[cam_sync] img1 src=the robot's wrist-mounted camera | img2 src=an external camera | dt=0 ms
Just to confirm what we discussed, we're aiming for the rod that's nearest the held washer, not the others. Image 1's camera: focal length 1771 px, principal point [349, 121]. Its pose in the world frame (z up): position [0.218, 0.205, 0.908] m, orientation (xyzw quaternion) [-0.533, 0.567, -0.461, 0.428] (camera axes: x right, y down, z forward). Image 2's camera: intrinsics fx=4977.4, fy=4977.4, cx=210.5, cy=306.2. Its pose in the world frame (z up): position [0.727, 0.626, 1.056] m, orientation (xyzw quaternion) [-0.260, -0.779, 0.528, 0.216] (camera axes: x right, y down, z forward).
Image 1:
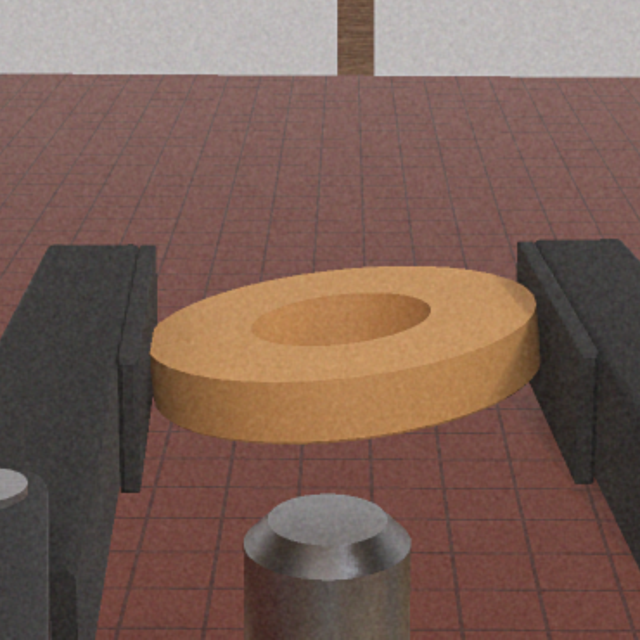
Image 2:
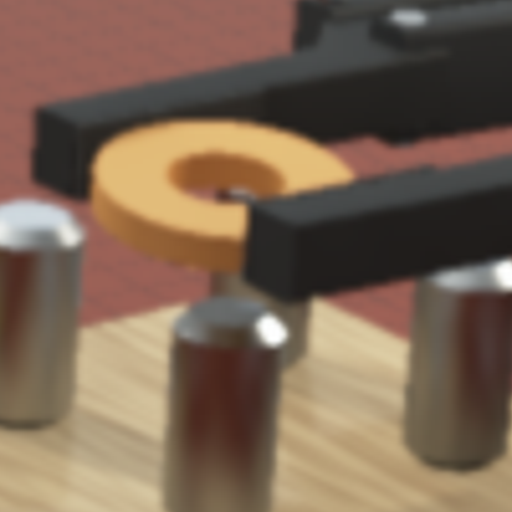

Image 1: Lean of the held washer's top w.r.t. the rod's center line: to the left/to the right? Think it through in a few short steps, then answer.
Bottom at [347, 375]
10 mm back along its center line: [334, 257]
If it were straight, that would be at [348, 258]
The difference has a component of 13.5 px to the left
At about 12.36 px/mm, that's 13.5 / 12.36 = 1.1 mm
Its top leans asin(1.1 / 10) = 6° that way, so its bottom points to the right
Final answer: Left
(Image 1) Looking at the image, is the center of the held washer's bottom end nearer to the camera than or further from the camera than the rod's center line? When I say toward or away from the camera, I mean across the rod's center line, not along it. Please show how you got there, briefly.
Image 1: bottom at [347, 375], rod at [327, 518]
Image 2: bottom at [222, 214], rod at [229, 311]
Let g be the gap along the axis, d the offset away from image 1's camera, and s the offset to the right in image 1
s ≈ 1.6 mm
In image 1 it looks 11.4 mm out along the axis: 0.91 g + 0.42 d = 11.4
In image 2 it looks -1.7 mm across the axis (right is positive): -0.79 d - 0.61 s = -1.7
Solving: g = 12.1 mm, d = 0.9 mm
Final answer: Further
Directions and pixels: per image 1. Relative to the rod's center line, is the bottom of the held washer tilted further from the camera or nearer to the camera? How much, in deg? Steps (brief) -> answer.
If it were straight, the held washer would be seen about 70° from end-on
It's seen about 72° from end-on
Its top leans 72 - 70 = 2° further from the camera, so its bottom points nearer to the camera
Final answer: Nearer, 2°
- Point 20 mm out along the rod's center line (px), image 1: [328, 287]
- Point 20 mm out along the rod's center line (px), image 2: [240, 156]
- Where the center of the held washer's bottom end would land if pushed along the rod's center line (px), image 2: [216, 308]
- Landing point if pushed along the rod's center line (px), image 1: [346, 514]
